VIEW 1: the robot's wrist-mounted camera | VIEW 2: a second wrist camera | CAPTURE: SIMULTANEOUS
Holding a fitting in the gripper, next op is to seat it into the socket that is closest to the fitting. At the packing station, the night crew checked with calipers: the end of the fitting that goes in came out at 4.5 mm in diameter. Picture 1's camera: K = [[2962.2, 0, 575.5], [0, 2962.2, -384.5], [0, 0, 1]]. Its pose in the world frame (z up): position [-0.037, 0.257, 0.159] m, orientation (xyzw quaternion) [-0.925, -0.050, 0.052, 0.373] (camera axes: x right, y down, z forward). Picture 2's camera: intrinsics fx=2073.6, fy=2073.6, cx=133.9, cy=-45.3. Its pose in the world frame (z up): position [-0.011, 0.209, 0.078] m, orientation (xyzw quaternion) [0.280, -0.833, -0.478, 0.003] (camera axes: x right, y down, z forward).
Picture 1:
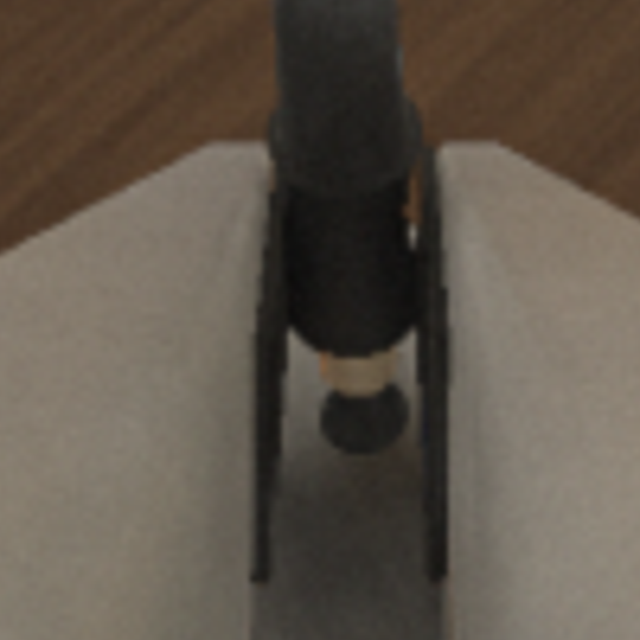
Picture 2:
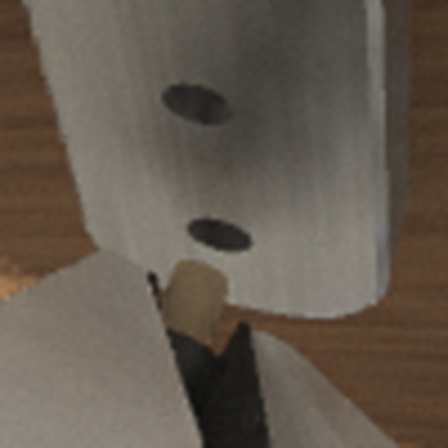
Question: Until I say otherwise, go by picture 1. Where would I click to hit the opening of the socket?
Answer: (364, 414)
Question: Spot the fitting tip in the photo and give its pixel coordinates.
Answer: (358, 361)
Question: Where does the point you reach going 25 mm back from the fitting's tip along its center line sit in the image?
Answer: (340, 84)
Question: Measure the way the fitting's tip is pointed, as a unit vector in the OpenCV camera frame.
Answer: [-0.01, 0.73, 0.69]
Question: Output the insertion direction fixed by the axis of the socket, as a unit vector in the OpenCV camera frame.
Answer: [0.06, 0.70, 0.72]
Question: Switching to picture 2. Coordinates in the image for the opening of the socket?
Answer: (219, 235)
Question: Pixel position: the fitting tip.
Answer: (203, 274)
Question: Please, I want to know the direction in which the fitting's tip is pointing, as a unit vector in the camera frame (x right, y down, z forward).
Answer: [0.34, -0.78, 0.52]
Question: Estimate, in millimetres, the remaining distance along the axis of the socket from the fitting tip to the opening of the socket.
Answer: 2.6 mm
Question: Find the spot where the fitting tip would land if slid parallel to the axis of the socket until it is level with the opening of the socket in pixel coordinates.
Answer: (211, 244)
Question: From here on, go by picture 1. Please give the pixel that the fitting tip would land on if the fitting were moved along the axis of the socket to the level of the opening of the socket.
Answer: (364, 385)
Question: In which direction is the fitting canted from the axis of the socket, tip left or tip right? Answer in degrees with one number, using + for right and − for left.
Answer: -5
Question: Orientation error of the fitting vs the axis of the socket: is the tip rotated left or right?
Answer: Left
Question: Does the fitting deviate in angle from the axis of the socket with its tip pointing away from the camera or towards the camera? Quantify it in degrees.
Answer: Towards, 1°
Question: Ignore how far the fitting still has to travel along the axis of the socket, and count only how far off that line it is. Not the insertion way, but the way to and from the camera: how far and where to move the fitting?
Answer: 1.7 mm closer to the camera
